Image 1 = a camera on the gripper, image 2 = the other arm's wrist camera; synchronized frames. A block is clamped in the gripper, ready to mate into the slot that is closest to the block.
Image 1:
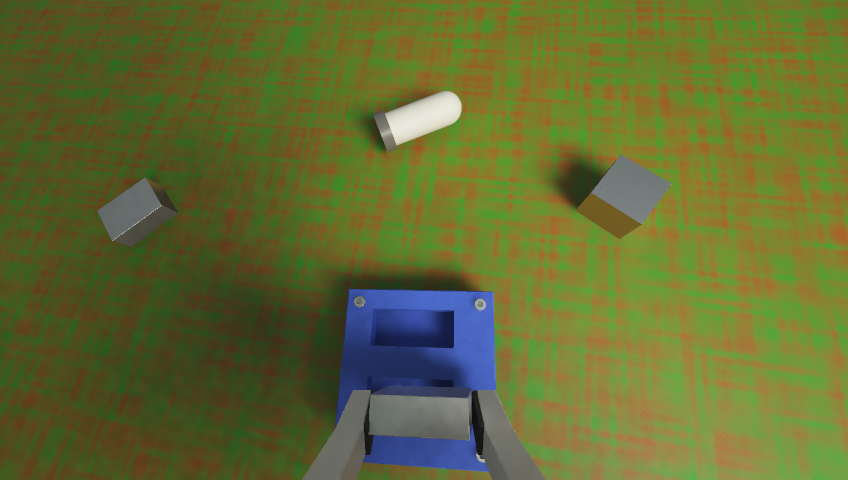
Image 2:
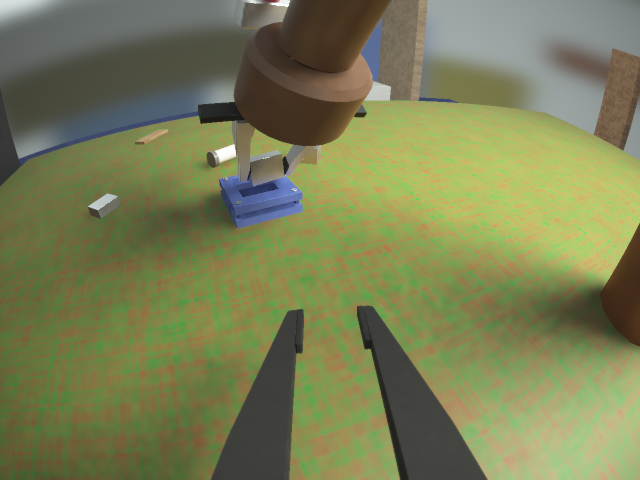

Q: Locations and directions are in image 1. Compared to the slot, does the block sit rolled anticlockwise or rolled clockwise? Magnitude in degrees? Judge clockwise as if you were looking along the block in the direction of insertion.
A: 2 degrees anticlockwise
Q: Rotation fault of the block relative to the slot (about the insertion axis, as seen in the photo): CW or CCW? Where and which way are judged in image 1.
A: CCW
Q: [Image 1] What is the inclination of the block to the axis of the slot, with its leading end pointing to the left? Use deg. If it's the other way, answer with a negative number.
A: -4
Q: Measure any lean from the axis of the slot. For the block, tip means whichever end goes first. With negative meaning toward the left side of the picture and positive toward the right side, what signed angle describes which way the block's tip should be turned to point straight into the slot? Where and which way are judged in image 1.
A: -4°
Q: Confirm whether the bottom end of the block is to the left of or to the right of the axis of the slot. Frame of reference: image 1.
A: right
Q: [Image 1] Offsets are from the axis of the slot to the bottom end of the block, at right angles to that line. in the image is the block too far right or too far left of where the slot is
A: too far right
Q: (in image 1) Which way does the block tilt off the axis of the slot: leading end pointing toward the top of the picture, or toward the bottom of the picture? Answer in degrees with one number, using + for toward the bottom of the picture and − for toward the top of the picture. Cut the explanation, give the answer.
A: 0
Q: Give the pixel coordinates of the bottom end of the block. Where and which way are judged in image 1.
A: (429, 403)
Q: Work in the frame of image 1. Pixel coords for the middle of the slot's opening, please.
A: (409, 399)
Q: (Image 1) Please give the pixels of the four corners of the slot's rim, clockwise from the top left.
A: (367, 376), (453, 380), (453, 423), (364, 417)
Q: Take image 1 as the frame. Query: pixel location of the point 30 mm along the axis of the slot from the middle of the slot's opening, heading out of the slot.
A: (394, 415)
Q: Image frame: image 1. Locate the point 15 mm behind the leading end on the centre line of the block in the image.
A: (422, 411)
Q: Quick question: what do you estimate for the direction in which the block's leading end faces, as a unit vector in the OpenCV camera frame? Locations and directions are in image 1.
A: [0.17, 0.29, 0.94]
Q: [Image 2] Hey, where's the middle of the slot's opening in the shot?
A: (258, 189)
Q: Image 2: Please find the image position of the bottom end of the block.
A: (266, 179)
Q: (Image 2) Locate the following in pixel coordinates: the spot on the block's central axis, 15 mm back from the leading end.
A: (264, 164)
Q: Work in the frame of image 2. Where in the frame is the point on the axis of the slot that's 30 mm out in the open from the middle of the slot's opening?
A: (255, 158)
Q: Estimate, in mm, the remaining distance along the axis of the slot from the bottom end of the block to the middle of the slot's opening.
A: 8 mm
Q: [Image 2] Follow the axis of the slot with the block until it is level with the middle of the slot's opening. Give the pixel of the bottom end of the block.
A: (267, 187)
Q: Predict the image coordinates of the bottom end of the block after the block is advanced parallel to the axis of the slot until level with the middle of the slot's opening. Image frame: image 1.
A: (431, 399)
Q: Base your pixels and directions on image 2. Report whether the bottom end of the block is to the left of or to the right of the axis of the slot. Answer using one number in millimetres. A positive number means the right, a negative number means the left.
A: +8
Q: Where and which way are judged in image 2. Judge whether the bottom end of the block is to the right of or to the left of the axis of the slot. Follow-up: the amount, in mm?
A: 8 mm right
